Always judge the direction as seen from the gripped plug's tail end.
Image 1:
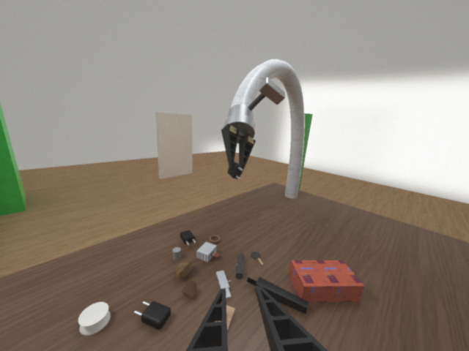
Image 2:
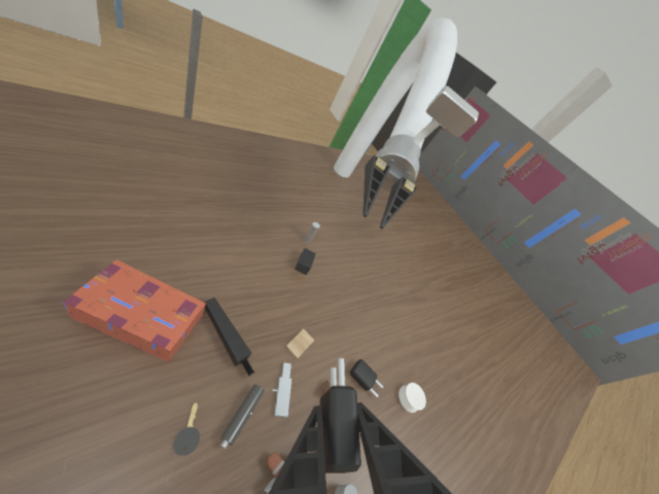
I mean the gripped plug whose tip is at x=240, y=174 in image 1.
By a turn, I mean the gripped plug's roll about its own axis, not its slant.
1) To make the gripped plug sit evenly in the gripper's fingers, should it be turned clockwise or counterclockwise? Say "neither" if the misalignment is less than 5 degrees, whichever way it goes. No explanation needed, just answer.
Counterclockwise
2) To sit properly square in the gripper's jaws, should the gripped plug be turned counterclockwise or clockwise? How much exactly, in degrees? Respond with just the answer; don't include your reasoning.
Counterclockwise, 14 degrees
